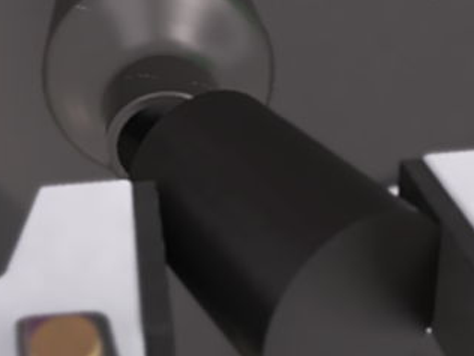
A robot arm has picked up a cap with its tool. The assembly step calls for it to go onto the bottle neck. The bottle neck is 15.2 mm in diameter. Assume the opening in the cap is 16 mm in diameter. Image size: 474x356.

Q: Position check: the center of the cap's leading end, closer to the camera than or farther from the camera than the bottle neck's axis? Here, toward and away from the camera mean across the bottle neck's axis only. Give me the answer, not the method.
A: closer
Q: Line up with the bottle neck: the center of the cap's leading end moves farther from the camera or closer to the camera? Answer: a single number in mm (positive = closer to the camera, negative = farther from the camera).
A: -3
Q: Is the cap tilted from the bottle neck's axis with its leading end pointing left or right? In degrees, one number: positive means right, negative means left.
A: -25
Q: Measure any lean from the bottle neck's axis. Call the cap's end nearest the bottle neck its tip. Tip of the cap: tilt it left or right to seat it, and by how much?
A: Right by 25°
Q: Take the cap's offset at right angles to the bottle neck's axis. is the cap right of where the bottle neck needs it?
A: yes
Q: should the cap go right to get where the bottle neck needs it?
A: no
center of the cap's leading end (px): (204, 169)
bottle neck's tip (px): (166, 147)
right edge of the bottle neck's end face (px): (227, 138)
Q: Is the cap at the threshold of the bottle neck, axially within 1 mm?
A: no
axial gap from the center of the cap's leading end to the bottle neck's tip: 10 mm
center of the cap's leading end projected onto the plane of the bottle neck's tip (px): (194, 122)
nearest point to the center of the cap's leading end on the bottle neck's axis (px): (172, 196)
